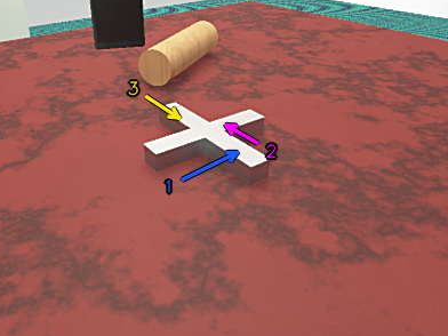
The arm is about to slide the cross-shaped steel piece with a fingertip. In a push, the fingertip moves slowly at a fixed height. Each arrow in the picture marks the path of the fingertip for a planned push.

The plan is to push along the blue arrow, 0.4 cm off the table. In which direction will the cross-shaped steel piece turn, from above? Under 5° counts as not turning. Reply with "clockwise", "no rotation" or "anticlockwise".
anticlockwise
